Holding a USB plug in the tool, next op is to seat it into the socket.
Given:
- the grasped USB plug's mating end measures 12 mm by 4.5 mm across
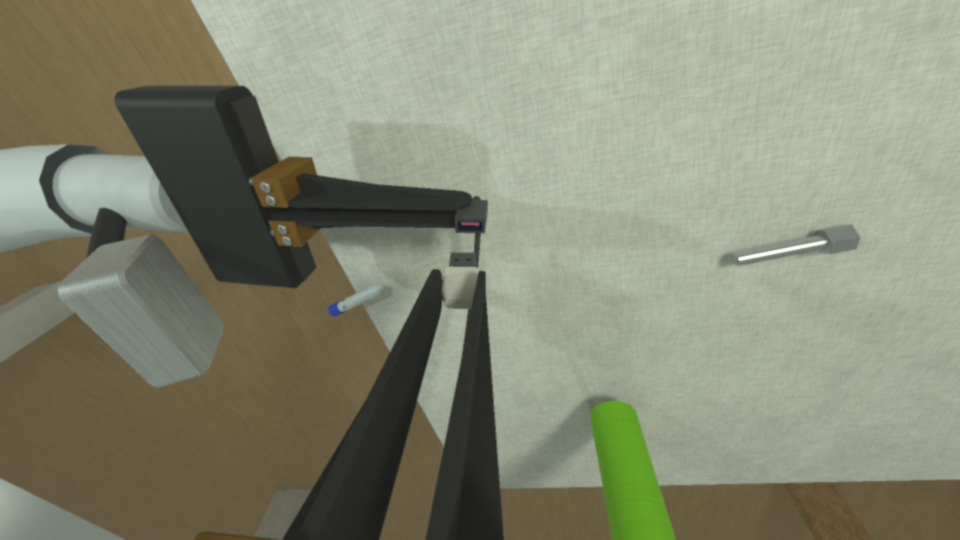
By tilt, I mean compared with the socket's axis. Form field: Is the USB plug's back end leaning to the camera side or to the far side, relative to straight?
The back end leans 2° to the far side.

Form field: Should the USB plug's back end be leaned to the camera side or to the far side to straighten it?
The back end should be leaned 2° to the camera side.

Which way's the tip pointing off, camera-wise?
Toward the camera.

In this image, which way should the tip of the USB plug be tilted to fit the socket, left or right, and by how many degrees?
Right, 4 degrees

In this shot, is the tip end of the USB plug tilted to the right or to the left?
It's tilted to the left.
